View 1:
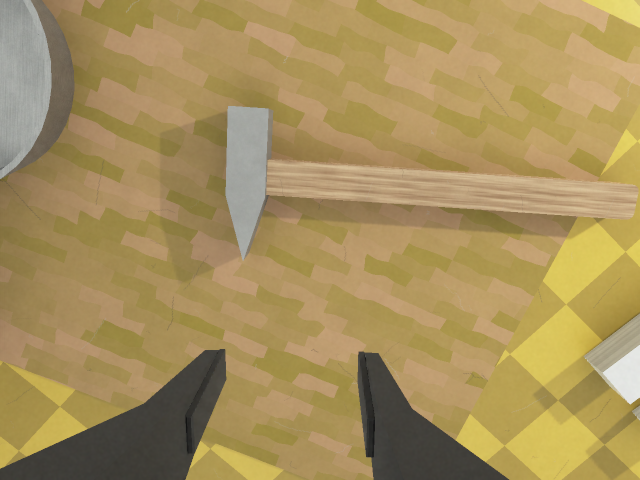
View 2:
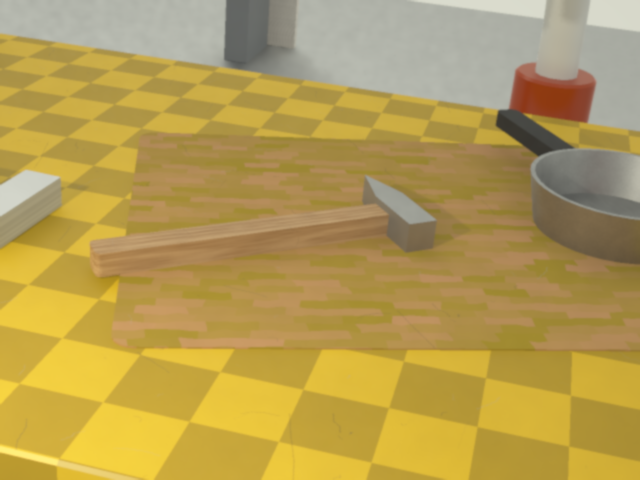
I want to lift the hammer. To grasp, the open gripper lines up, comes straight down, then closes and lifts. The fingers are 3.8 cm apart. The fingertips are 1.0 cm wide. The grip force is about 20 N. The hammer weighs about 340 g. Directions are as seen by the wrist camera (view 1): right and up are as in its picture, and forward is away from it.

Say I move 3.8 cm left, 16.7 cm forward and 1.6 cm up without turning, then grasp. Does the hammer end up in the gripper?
No.

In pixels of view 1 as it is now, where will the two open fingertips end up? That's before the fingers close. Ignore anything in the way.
[217, 271] and [277, 272]

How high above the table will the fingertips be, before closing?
0.8 cm

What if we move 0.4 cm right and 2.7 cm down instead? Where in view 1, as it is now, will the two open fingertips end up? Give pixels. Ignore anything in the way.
[238, 459] and [370, 462]

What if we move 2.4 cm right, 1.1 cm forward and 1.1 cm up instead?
[308, 319] and [431, 321]
